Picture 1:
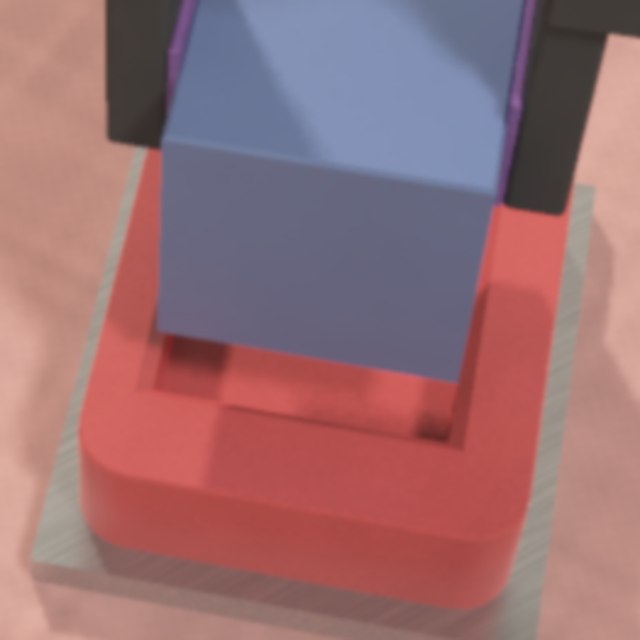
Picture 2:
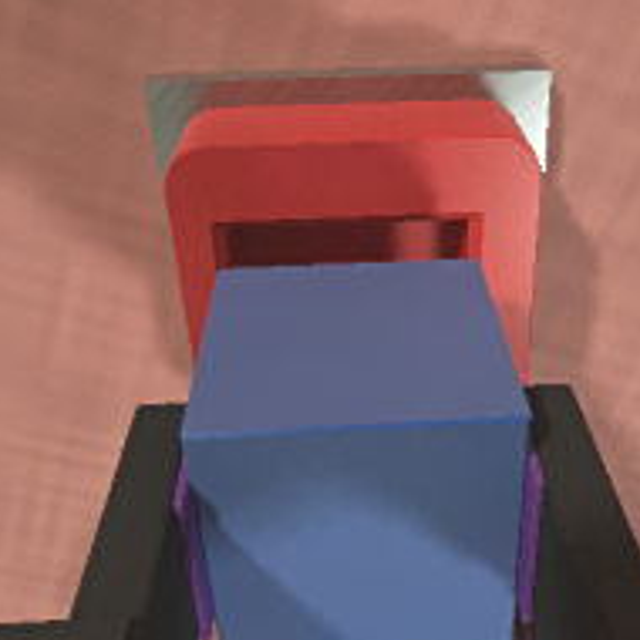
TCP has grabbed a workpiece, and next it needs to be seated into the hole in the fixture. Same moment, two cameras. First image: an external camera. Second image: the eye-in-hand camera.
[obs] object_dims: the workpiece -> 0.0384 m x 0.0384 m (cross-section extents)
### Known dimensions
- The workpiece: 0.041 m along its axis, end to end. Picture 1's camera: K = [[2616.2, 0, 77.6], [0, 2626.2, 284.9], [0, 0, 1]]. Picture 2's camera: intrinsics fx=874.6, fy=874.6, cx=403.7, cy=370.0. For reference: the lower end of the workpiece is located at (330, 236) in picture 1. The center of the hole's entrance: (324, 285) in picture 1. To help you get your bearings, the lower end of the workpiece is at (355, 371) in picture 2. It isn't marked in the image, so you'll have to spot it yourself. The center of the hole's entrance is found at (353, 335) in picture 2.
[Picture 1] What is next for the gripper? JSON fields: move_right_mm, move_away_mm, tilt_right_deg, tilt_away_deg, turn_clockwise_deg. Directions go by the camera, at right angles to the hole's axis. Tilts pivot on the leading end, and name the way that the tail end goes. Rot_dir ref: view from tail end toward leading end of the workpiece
{"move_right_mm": 0.0, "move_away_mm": 0.0, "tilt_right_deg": 0, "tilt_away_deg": 0, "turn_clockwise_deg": 0}
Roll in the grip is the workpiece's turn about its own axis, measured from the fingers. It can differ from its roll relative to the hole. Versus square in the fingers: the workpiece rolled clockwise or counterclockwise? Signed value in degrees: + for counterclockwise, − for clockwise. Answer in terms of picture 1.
0
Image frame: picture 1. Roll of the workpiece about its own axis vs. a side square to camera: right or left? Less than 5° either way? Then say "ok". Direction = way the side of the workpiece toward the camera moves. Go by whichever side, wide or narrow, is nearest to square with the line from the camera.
ok
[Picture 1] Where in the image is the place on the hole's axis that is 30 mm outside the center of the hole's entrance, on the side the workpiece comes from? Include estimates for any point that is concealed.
(340, 151)
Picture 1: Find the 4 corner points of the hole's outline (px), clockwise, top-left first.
(208, 146), (489, 193), (450, 435), (152, 382)
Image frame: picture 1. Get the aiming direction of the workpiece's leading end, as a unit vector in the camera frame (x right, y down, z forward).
[0.01, 0.56, 0.83]
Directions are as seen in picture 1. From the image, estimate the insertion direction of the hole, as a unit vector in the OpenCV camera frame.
[0.01, 0.56, 0.83]
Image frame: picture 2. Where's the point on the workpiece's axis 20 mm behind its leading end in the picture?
(359, 447)
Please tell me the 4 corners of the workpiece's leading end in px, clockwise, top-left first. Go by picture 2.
(223, 270), (475, 260), (467, 456), (250, 468)
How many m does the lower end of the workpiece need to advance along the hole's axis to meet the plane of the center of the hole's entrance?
0.0114 m
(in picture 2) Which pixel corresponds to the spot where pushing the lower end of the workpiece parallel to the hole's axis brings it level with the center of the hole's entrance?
(353, 335)
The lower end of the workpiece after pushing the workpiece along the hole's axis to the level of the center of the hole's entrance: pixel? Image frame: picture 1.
(324, 285)
